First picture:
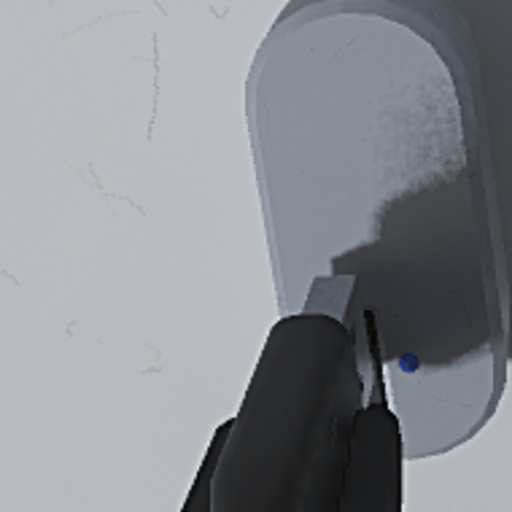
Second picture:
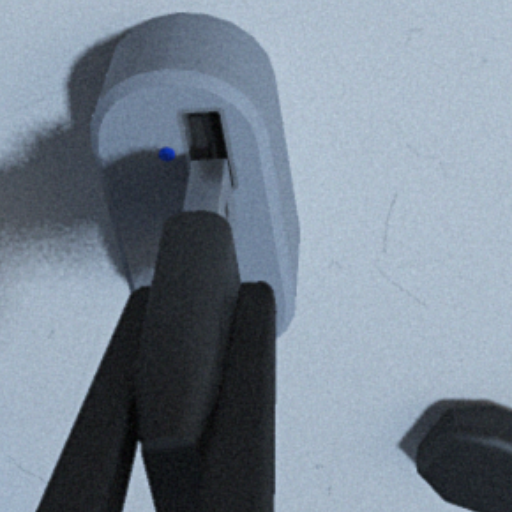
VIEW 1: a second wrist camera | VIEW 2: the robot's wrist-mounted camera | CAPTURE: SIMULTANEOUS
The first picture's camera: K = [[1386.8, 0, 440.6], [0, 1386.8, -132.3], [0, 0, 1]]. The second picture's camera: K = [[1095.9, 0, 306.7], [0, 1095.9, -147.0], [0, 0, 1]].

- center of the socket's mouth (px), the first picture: (358, 366)
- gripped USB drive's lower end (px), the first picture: (344, 328)
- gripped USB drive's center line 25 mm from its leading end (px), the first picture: (291, 500)
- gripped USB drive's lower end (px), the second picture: (215, 196)
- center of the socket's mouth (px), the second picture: (208, 150)
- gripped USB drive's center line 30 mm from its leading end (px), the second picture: (187, 407)
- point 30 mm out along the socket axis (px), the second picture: (169, 358)
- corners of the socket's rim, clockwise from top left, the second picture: (181, 113), (219, 110), (234, 187), (197, 189)
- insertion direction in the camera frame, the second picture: [0.05, -0.45, 0.89]
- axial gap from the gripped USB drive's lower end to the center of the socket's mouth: 2 mm
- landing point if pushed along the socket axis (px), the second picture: (217, 183)
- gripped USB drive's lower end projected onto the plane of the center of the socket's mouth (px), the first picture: (347, 317)

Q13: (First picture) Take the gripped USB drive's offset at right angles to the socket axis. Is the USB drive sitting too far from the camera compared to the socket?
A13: No

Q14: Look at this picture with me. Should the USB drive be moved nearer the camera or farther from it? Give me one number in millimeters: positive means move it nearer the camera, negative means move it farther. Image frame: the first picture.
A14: -5 mm

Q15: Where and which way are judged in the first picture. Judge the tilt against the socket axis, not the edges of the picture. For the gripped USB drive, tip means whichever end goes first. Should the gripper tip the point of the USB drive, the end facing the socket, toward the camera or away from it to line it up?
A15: Away from it

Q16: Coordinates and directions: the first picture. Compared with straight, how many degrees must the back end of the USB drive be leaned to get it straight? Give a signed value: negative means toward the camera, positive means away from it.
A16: -2.1°

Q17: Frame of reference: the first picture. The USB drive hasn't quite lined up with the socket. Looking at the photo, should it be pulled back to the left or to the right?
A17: It should be pulled back to the right.

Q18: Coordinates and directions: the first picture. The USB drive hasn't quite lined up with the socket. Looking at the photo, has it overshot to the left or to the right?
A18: It has overshot to the left.
